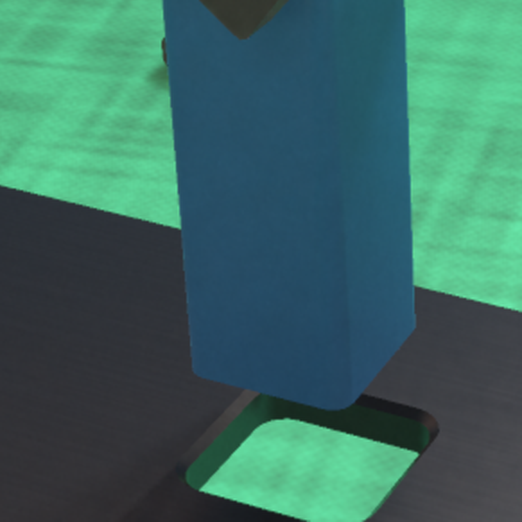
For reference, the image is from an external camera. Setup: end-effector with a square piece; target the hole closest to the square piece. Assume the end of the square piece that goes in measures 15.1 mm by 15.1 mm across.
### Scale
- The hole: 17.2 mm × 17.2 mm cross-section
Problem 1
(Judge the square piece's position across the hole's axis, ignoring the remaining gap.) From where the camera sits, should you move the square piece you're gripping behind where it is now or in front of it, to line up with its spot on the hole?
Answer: In front

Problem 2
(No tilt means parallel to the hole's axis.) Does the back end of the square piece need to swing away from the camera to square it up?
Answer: Yes
